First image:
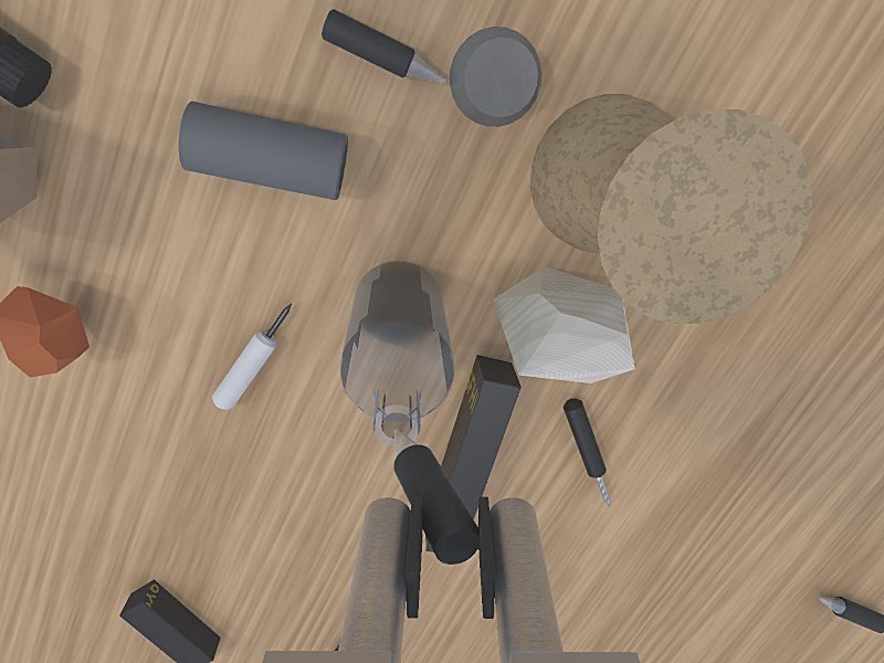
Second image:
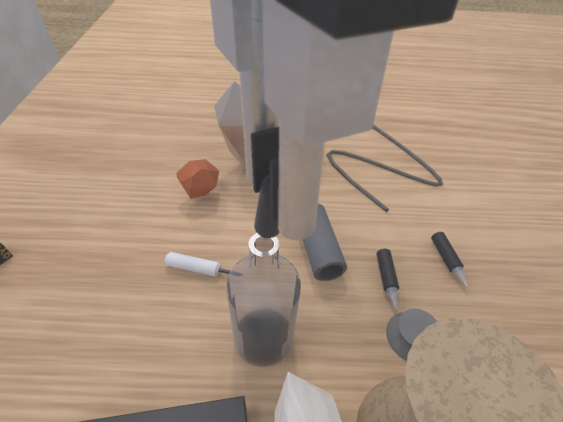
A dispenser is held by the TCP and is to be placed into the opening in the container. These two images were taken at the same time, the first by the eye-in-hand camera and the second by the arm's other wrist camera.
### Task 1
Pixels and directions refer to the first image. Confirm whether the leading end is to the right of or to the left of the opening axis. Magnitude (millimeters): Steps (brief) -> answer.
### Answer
Leading end at (396, 431), opening at (396, 425)
Gap along the axis ≈ 3.4 mm
Pushed straight in, it lands at (396, 425)
Its miss has a component of 0.1 px to the left
Scale that way ≈ 3.17 px/mm
Offset = 0.1 / 3.17 = 0.0 mm
Answer: 0.0 mm
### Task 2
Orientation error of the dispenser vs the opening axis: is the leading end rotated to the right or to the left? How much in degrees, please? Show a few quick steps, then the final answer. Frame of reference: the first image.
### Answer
Leading end at (396, 431)
50 mm back along its center line: (455, 538)
If it were straight, that would be at (394, 543)
The difference has a component of 60.9 px to the right
At about 4.18 px/mm, that's 60.9 / 4.18 = 14.6 mm
Its rear end leans asin(14.6 / 50) = 17° that way, so its leading end points to the left
Answer: Left, 17 degrees
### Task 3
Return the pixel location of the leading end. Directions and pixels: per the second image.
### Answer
(264, 239)
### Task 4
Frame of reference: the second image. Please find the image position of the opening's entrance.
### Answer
(263, 243)
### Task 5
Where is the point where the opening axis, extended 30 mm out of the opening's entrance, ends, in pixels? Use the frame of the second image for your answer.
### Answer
(264, 202)
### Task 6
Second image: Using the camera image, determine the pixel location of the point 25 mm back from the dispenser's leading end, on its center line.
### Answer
(269, 218)
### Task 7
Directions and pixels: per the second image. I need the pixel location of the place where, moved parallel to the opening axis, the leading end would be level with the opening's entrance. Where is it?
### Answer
(264, 243)
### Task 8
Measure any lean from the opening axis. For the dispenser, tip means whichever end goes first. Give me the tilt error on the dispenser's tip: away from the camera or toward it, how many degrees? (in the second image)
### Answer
Away from the camera, 16°
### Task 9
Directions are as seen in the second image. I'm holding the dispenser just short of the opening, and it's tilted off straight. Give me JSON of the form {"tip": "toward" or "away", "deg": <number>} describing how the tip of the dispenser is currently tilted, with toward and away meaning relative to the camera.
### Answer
{"tip": "away", "deg": 16}
